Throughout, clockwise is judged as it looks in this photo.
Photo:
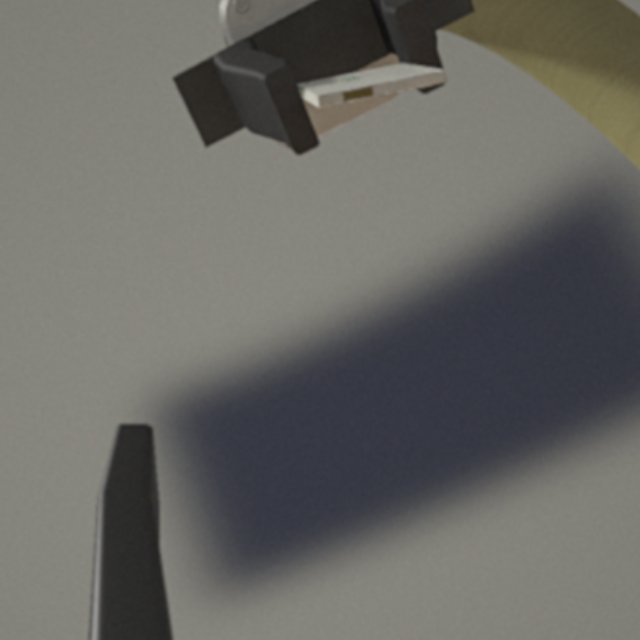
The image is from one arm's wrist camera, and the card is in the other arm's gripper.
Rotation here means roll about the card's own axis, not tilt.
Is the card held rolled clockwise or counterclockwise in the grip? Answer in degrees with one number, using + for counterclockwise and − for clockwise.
-15
